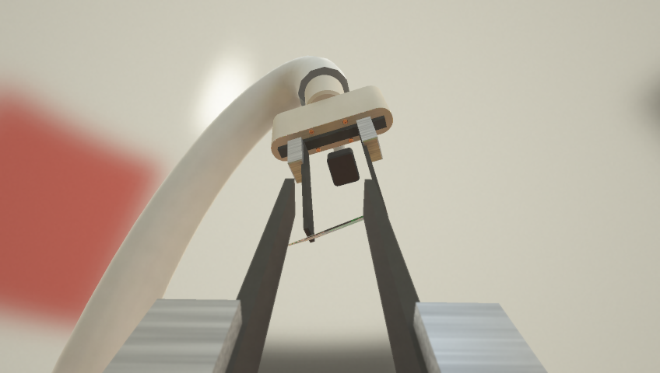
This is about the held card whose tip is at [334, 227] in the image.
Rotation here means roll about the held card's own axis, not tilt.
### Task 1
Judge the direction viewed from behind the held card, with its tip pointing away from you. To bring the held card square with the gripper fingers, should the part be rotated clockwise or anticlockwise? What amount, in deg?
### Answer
6° anticlockwise

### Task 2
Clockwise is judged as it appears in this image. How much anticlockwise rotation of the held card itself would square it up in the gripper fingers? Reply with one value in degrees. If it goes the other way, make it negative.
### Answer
-6

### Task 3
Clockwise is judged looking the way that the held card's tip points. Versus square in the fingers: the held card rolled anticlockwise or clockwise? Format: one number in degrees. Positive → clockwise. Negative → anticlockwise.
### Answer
+6
